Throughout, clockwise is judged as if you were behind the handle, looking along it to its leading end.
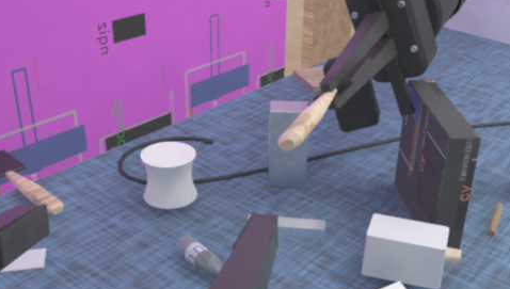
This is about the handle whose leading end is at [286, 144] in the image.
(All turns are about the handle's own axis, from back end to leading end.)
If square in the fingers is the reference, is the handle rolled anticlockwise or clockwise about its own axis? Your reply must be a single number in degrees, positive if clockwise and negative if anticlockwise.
15
